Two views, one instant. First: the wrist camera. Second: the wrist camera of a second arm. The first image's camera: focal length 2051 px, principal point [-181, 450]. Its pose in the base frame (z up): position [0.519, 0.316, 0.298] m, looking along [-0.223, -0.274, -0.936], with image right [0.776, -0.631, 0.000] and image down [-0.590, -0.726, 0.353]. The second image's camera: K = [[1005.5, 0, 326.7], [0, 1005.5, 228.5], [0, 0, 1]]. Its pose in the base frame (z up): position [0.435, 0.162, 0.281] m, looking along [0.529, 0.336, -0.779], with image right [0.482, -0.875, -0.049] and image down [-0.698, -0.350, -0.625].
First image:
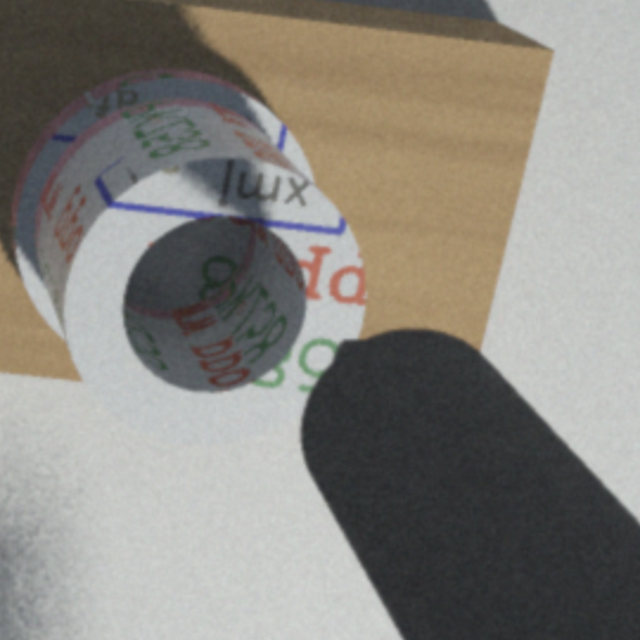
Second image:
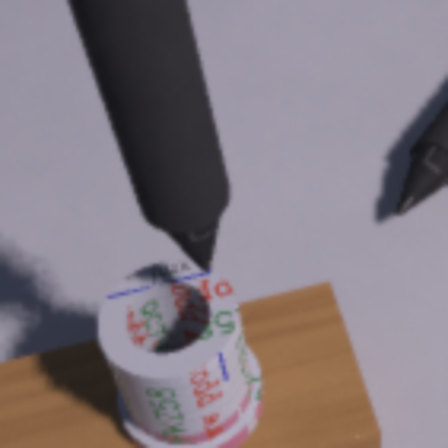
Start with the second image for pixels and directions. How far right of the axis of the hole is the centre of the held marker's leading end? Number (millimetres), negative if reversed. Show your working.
Leading end at [206, 269], hole at [167, 316]
Gap along the axis ≈ 11.3 mm
Pushed straight in, it lands at [214, 302]
Its miss has a component of 48.3 px right
Scale that way ≈ 5.09 px/mm
Offset = 48.3 / 5.09 = 9.5 mm
Final answer: 9.5
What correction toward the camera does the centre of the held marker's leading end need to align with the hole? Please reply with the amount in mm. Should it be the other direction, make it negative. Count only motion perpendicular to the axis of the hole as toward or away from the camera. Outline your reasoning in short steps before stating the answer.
The second image: leading end at [206, 269], hole at [167, 316]
The first image: leading end at [346, 347], hole at [214, 305]
Let g be the gap along the axis, d the offset away from the second image's camera, and s the offset to the right in the second image
s ≈ 9.5 mm
In the second image it looks 6.5 mm out along the axis: 0.58 g + 0.81 d - 0.03 s = 6.5
In the first image it looks 9.2 mm out along the axis: 0.34 g - 0.74 d + 0.59 s = 9.2
Solving: g = 11.3 mm, d = 0.3 mm
Final answer: 0.3
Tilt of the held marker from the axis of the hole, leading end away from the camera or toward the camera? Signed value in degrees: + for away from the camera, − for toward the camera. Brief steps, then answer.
Leading end at [206, 269]
50 mm back along its center line: [149, 74]
If it were straight, that would be at [158, 74]
The difference has a component of 2.3 px away from the camera
At about 4.4 px/mm, that's 2.3 / 4.4 = 0.5 mm
Its tail end leans asin(0.5 / 50) = 1° that way, so its leading end points toward the camera
Final answer: -1
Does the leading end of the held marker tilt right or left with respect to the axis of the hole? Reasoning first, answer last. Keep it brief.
Leading end at [206, 269]
50 mm back along its center line: [149, 74]
If it were straight, that would be at [158, 74]
The difference has a component of 9.2 px left
At about 6.62 px/mm, that's 9.2 / 6.62 = 1.4 mm
Its tail end leans asin(1.4 / 50) = 2° that way, so its leading end points right
Final answer: Right
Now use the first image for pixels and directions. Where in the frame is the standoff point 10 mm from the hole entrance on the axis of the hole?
[235, 338]
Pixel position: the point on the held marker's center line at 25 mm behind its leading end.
[417, 444]
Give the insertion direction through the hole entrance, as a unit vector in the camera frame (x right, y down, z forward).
[0.00, -0.35, 0.94]
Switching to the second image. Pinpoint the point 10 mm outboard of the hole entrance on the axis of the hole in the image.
[158, 287]
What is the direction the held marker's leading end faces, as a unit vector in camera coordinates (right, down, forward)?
[0.08, 0.63, 0.78]
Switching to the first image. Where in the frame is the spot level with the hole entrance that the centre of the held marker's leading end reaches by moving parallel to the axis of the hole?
[317, 310]
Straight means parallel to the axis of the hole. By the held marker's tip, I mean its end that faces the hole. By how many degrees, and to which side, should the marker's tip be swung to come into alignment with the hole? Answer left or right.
2 degrees, left
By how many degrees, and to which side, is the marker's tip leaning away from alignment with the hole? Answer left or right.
2 degrees, right
